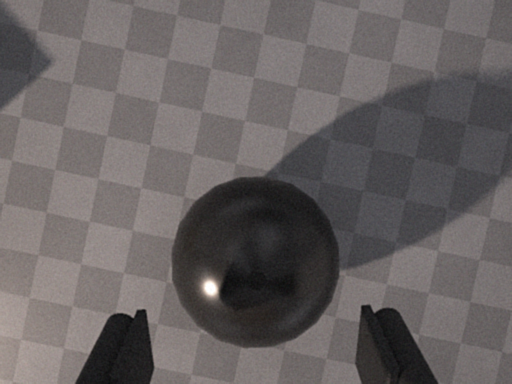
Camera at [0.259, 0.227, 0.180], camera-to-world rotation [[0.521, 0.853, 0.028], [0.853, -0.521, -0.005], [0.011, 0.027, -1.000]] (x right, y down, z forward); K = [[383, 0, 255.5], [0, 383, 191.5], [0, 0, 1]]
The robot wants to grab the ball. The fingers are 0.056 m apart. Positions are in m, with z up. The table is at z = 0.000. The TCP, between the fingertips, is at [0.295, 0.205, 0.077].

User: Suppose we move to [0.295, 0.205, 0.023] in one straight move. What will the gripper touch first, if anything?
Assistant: The ball
